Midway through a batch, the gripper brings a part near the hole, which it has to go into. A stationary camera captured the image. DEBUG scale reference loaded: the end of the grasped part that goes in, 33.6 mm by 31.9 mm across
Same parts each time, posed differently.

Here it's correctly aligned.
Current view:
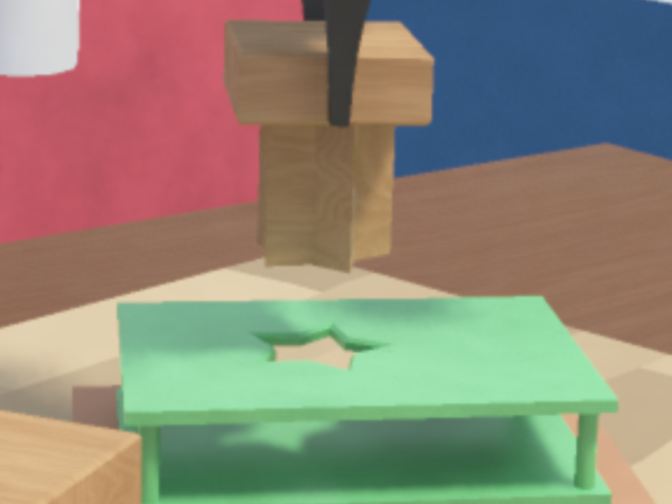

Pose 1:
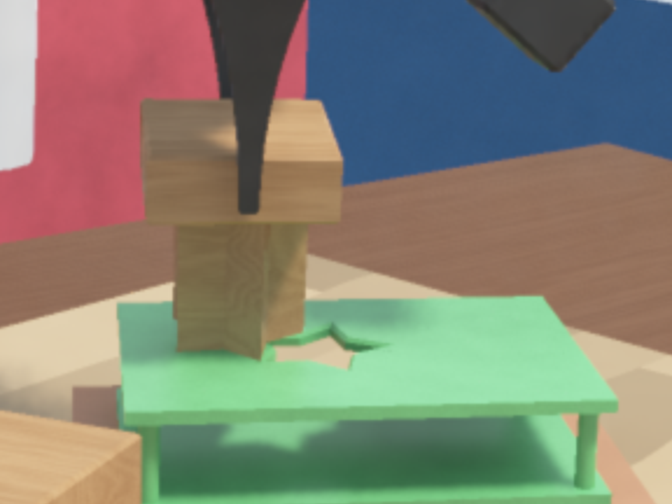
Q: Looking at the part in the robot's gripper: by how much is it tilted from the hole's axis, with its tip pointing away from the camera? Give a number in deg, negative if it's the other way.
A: +5.7
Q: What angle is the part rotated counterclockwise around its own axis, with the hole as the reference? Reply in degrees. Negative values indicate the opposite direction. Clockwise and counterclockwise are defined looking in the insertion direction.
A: 0.0
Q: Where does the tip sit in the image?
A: (232, 333)
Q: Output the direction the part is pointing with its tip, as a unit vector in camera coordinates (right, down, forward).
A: [-0.07, 0.94, 0.33]
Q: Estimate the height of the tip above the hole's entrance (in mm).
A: 2 mm

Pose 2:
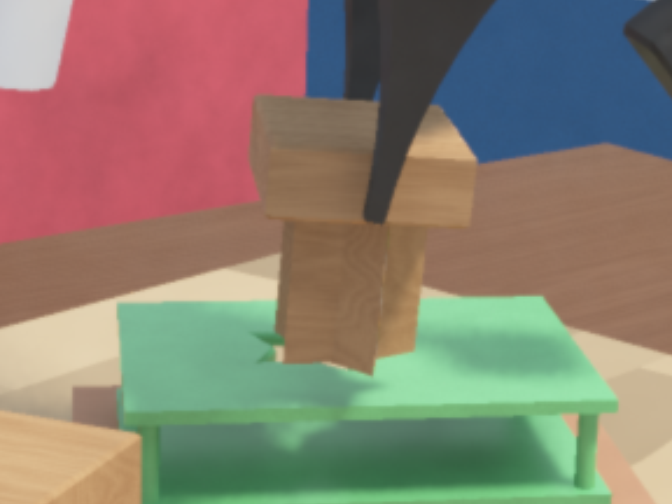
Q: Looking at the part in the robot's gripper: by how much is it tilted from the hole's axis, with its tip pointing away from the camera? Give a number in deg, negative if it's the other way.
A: +2.0
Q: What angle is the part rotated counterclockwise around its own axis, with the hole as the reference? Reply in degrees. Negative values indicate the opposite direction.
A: 0.0
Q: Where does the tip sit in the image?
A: (339, 349)
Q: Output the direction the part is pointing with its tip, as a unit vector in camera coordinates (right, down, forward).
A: [-0.12, 0.96, 0.26]
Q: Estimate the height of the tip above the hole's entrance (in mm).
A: 10 mm

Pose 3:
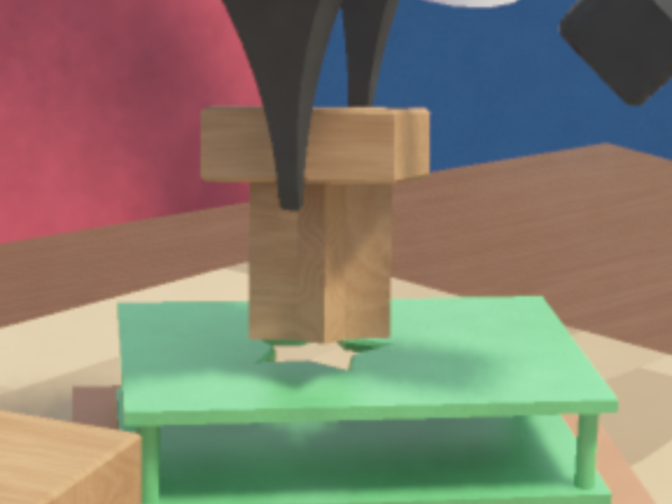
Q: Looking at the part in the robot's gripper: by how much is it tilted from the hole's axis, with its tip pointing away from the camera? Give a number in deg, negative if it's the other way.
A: -11.4
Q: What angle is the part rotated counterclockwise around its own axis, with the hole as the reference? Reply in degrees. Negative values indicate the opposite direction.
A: -20.1
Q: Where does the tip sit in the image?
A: (317, 335)
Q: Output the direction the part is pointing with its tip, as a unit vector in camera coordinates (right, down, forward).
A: [-0.01, 1.00, 0.04]
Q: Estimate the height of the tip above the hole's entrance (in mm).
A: 9 mm

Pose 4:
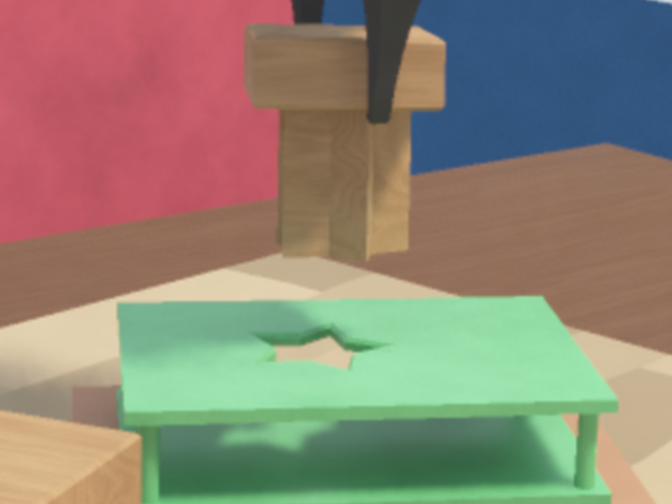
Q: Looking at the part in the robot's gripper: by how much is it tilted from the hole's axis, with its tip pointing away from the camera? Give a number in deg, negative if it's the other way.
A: -5.8
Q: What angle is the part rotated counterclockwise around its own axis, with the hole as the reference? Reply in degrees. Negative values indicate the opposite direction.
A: -2.0
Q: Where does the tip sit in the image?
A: (337, 250)
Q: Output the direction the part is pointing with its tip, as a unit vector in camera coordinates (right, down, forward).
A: [-0.03, 0.99, 0.14]
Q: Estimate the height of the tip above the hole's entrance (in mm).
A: 24 mm

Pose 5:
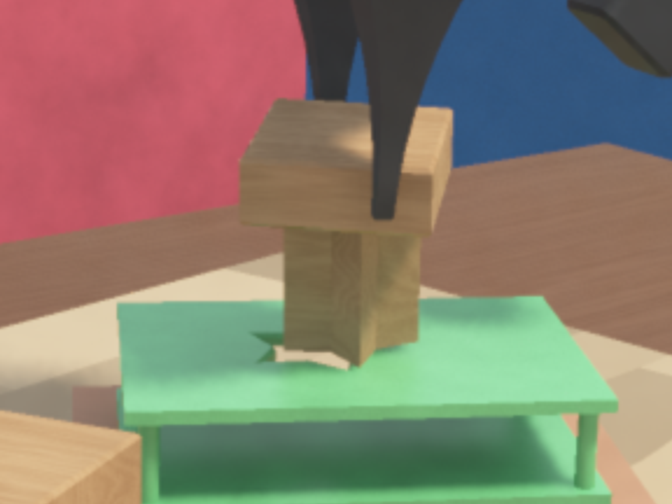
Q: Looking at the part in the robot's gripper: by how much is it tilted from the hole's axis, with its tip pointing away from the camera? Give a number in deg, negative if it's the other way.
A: +7.2
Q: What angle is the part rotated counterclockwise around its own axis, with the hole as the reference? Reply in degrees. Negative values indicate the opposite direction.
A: -15.9
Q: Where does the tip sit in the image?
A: (347, 337)
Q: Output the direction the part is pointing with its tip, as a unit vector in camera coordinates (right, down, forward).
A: [-0.04, 0.93, 0.36]
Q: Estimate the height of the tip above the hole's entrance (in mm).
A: 2 mm

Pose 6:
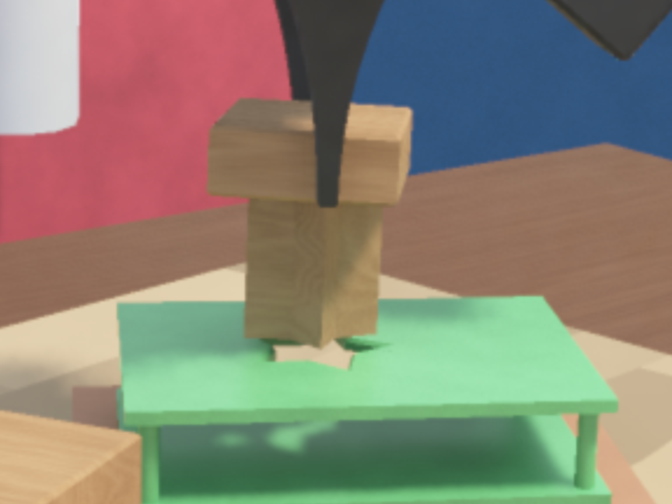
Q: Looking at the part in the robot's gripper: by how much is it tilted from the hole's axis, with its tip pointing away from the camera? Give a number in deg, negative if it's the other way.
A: -2.6
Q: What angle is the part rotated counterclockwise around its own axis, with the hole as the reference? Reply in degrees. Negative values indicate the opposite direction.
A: -12.8
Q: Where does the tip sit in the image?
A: (306, 330)
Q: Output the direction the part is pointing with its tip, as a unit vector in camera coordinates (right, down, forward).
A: [-0.06, 0.98, 0.19]
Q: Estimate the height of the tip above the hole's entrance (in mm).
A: 3 mm

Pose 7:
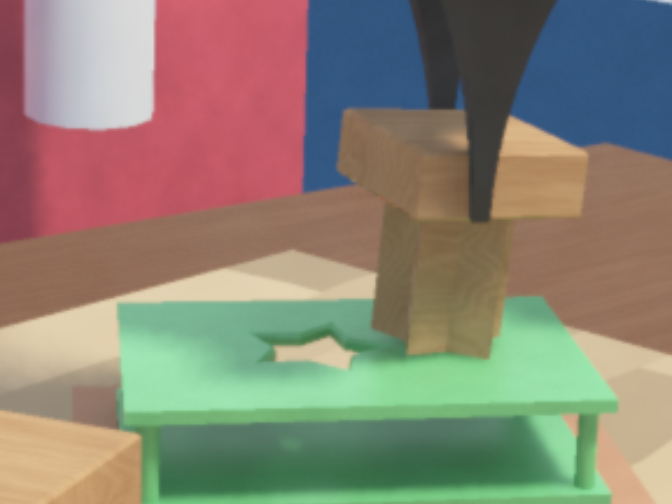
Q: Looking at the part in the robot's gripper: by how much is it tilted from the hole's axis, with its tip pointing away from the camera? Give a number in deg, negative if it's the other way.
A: -0.4
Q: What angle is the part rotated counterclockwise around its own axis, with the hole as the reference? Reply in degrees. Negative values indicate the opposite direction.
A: +17.4
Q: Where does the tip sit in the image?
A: (439, 338)
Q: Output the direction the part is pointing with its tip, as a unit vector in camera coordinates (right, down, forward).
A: [-0.12, 0.97, 0.23]
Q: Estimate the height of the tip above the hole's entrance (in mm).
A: 1 mm
